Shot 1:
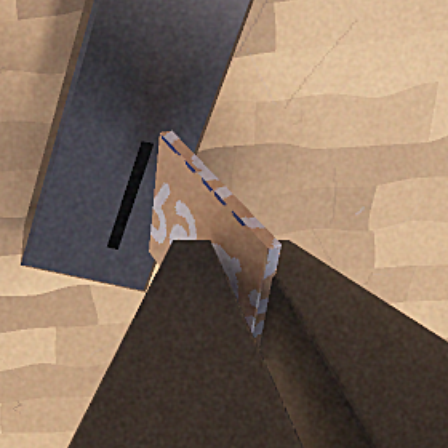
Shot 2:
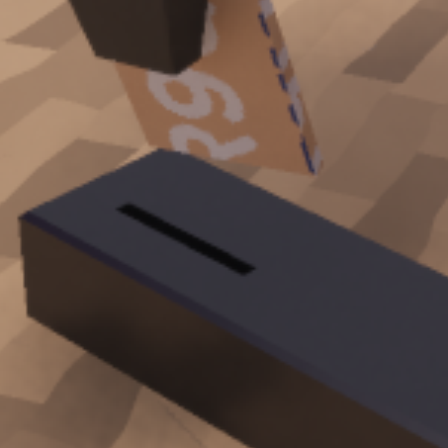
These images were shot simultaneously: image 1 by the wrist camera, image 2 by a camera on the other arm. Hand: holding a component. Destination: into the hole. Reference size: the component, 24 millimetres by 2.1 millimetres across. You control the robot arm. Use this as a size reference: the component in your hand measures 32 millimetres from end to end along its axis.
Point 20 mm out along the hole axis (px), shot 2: x=180, y=105
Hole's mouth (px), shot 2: x=184, y=238
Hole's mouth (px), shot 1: x=129, y=197
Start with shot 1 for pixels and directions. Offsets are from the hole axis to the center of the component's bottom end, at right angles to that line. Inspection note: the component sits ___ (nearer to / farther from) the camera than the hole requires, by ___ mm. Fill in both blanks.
Nearer to, 9 mm
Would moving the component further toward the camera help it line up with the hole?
No
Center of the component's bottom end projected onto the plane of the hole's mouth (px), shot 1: x=149, y=151
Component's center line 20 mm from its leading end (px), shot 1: x=217, y=264
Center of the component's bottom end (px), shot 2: x=235, y=156
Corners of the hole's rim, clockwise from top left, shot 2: x=115, y=209, x=129, y=202, x=257, y=268, x=243, y=276
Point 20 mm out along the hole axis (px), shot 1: x=138, y=253
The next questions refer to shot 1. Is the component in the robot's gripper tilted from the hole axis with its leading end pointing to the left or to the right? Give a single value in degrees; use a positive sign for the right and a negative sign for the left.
-18
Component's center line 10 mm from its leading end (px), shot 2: x=213, y=98
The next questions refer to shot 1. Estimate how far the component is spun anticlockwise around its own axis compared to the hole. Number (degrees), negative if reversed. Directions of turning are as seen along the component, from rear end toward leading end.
14
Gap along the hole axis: 17 mm
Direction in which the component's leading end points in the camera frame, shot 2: [0.12, 0.74, 0.66]
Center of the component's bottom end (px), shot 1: x=159, y=193
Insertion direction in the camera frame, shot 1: [0.00, -0.43, 0.90]
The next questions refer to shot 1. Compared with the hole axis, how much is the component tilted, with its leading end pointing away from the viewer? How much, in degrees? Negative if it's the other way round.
-10
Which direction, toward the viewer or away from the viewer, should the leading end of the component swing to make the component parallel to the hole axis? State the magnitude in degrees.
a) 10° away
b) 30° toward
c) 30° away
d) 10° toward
a
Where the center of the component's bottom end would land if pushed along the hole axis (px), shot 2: x=237, y=269
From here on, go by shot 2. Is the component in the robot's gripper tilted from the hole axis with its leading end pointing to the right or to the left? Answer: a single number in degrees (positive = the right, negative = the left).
15
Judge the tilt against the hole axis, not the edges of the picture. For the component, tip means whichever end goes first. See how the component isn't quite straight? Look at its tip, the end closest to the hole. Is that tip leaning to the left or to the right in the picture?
Right
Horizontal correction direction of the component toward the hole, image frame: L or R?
L
